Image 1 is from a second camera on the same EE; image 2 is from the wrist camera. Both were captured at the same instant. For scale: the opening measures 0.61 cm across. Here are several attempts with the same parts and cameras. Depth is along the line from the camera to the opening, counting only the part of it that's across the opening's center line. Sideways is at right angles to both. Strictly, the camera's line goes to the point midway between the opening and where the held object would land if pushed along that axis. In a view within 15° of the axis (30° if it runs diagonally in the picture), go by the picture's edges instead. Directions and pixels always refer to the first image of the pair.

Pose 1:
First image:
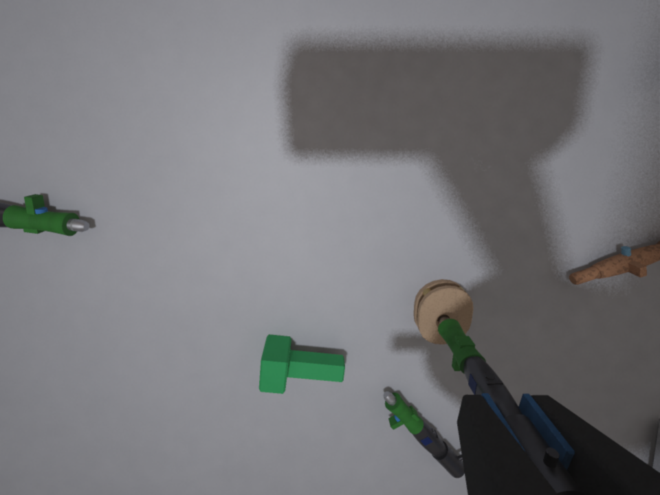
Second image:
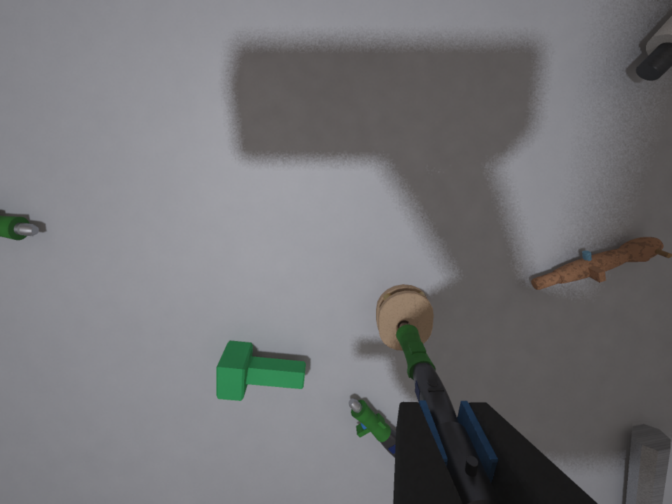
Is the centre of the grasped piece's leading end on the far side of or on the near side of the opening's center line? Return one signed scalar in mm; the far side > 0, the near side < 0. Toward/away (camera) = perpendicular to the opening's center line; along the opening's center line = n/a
0.0
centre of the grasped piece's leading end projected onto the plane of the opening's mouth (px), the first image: (443, 319)
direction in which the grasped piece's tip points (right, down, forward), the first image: [-0.01, -0.35, 0.94]

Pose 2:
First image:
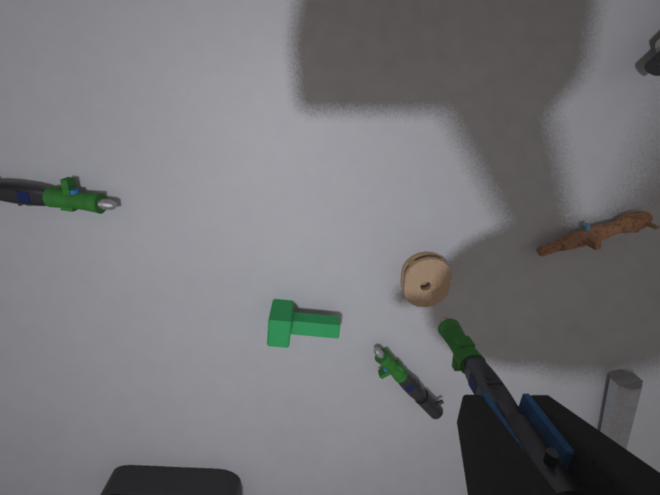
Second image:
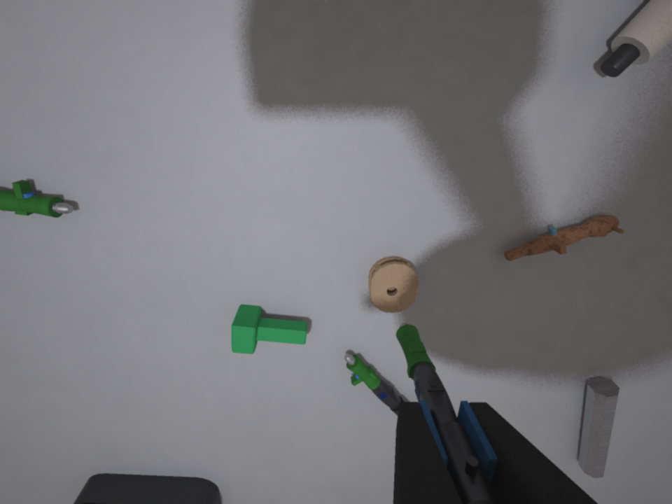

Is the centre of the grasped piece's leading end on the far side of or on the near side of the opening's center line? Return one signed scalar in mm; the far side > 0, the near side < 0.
1.5
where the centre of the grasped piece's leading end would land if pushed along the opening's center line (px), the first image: (426, 288)
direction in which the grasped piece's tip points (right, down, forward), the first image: [-0.01, -0.35, 0.94]

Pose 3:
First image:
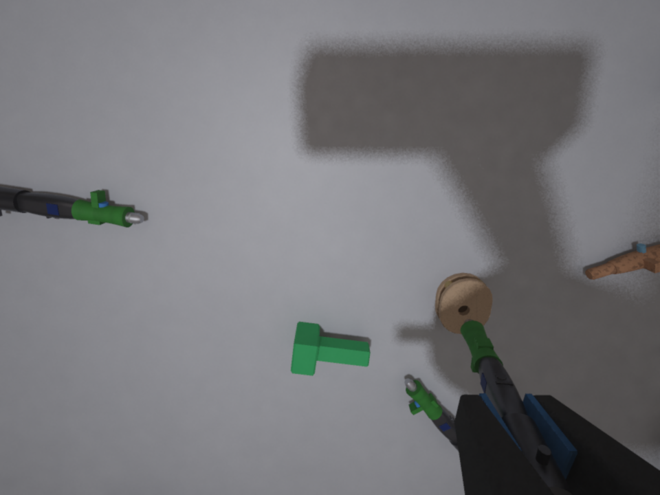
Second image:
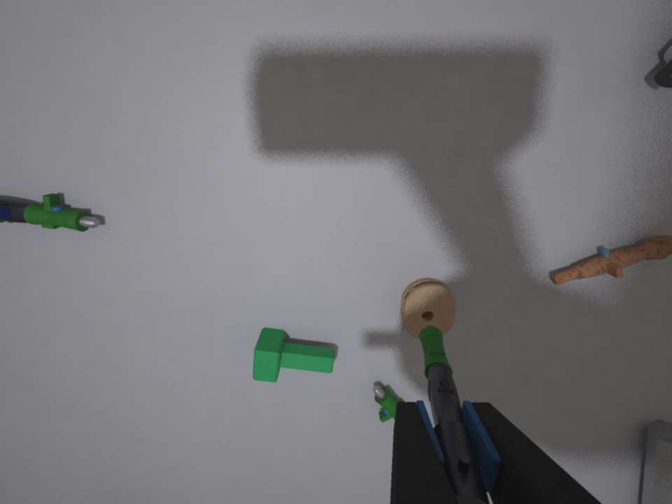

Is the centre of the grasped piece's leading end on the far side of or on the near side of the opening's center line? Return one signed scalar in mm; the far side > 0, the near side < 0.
-2.2
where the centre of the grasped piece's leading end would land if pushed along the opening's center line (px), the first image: (459, 309)
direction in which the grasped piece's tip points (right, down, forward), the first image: [0.18, -0.34, 0.92]

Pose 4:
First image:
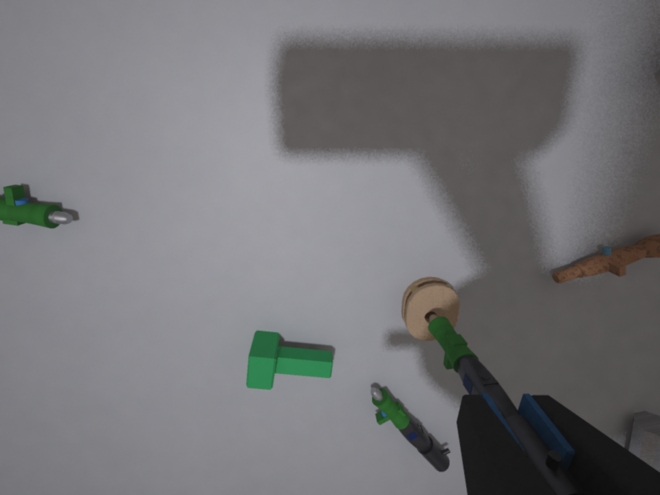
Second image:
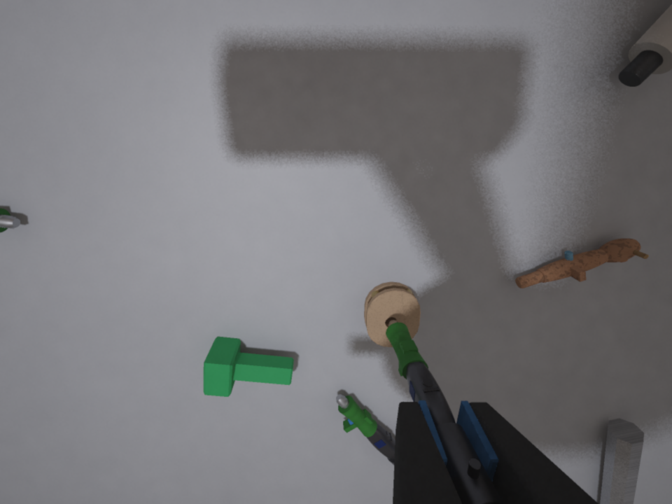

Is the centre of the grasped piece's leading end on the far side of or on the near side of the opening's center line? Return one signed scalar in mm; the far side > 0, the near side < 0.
-1.1
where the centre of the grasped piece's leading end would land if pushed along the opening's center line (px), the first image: (431, 314)
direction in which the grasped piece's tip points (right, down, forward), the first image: [-0.09, -0.38, 0.92]

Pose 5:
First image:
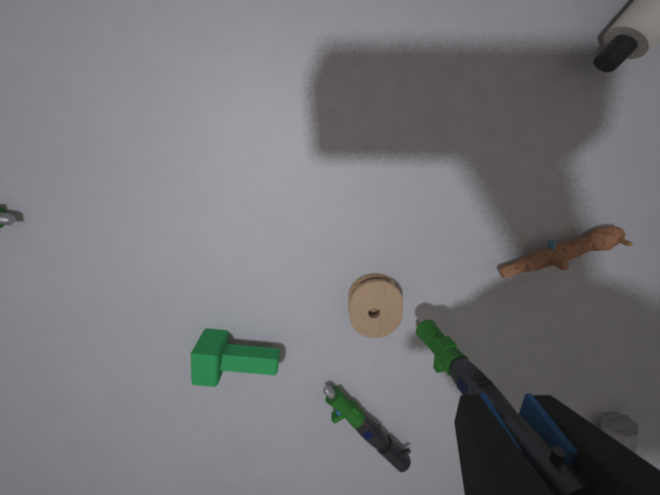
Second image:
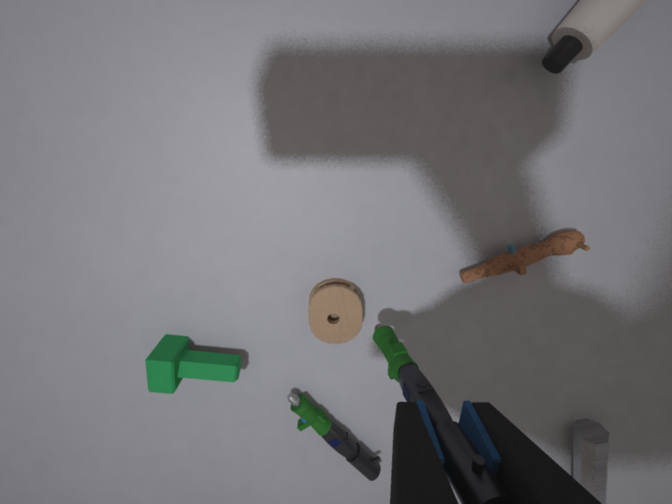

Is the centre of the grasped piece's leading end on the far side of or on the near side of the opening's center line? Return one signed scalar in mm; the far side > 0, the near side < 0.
10.8
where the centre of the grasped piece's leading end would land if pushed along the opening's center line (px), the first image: (417, 317)
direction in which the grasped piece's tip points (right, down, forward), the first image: [-0.21, -0.35, 0.92]

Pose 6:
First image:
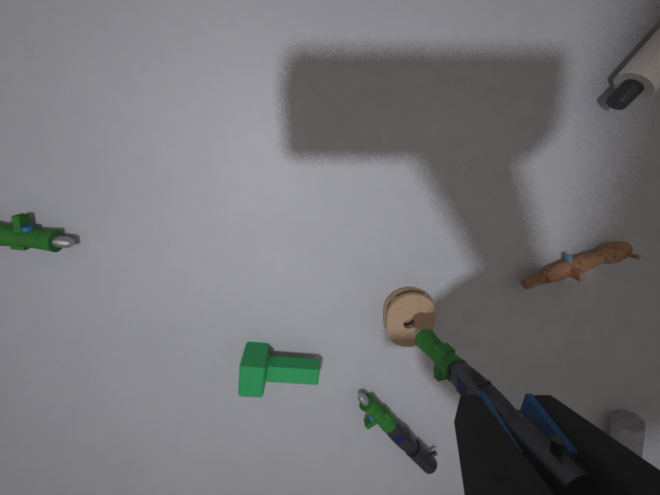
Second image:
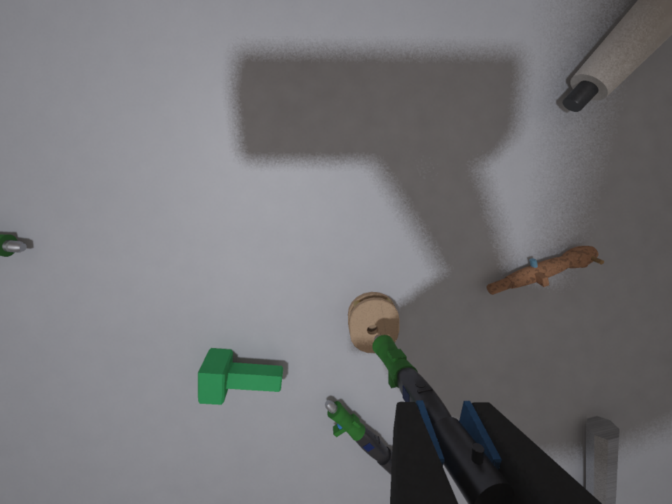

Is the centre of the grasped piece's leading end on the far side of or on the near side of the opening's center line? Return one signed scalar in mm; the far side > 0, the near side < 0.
-2.9
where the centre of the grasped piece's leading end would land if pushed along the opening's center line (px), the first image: (410, 318)
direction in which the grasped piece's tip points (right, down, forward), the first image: [-0.21, -0.23, 0.95]
